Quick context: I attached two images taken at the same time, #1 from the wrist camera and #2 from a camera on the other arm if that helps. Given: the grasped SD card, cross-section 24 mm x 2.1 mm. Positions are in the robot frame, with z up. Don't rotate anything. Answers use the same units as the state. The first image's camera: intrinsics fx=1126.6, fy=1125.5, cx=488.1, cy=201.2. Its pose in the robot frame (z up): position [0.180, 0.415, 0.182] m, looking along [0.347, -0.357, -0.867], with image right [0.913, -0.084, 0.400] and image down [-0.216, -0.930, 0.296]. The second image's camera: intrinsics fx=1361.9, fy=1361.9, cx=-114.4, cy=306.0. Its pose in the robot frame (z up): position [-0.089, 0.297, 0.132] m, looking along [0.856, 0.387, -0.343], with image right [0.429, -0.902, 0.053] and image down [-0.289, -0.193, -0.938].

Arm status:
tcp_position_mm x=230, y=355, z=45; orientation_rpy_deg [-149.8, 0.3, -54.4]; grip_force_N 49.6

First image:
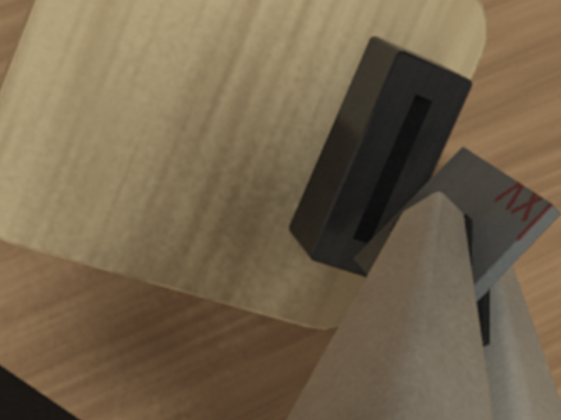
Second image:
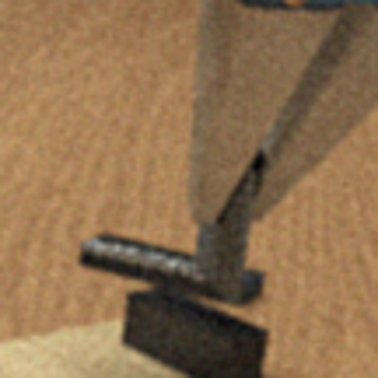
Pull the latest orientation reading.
[-149.8, 0.3, -54.4]
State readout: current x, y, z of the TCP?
x=230, y=355, z=45
